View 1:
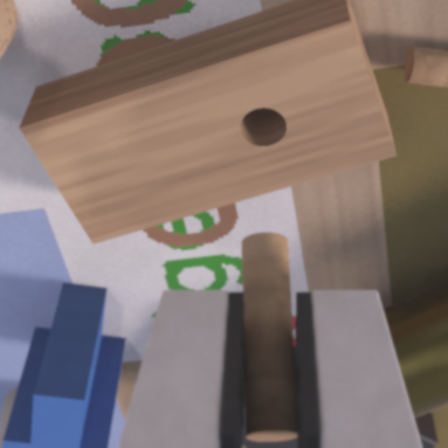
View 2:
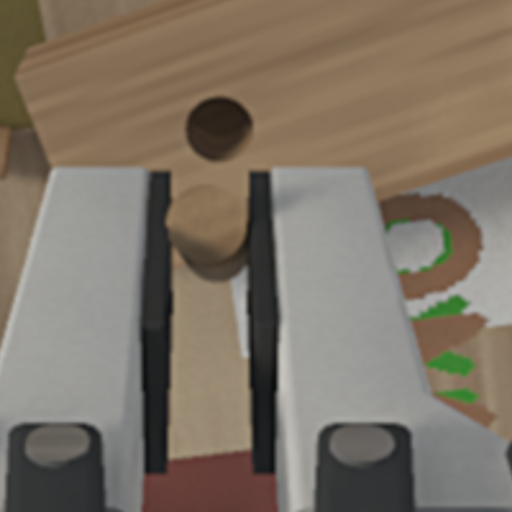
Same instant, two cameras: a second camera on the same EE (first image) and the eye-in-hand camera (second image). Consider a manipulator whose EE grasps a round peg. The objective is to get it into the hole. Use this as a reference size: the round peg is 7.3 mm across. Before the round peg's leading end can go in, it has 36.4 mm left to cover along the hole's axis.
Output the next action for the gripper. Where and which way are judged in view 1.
Tilt the round peg's tail end 25° nearer to the camera, pivoting on its tip. Move the round peg 2.8 mm further from the camera. Then push it straight in.
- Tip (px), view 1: [264, 241]
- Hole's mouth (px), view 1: [263, 127]
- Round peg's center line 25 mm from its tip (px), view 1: [271, 404]
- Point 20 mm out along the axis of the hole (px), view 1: [264, 191]
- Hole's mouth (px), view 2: [219, 129]
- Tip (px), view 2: [217, 249]
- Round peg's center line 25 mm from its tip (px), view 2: [208, 228]
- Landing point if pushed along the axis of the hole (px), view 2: [219, 150]
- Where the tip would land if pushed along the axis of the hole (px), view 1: [263, 115]
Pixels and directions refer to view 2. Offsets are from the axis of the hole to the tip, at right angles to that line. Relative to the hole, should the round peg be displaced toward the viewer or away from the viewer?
Toward the viewer
